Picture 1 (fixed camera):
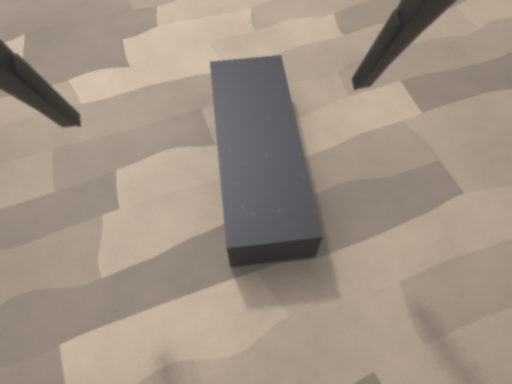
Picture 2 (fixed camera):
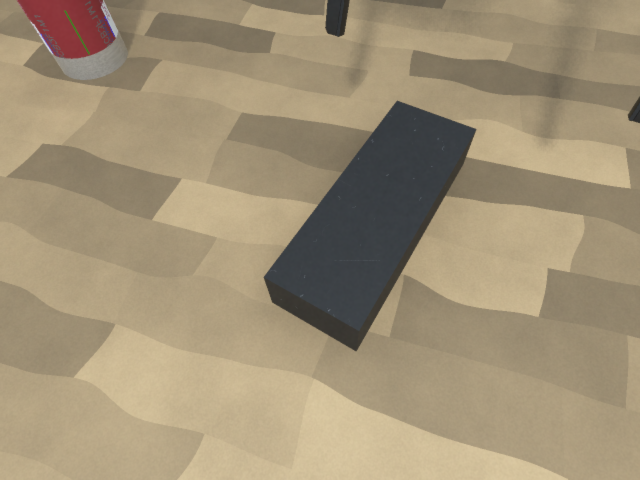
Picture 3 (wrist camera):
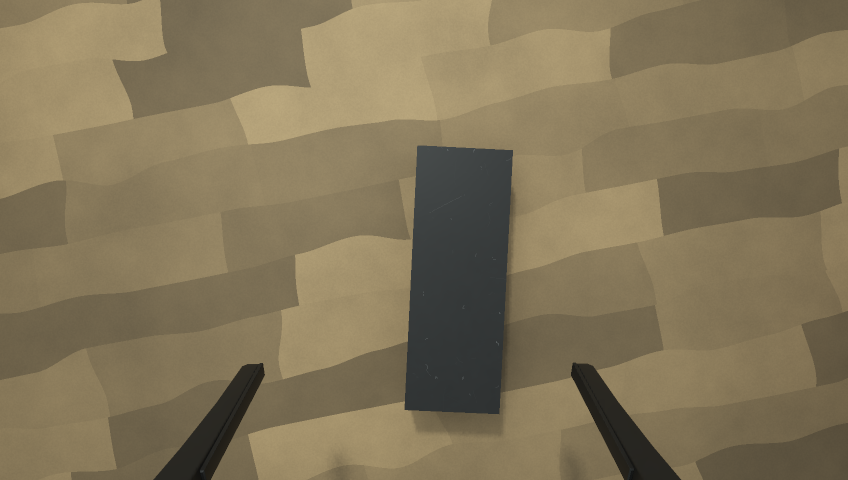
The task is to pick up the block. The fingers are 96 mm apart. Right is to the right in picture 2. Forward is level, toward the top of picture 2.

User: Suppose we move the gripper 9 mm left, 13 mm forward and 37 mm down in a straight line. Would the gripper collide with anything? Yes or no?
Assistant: No
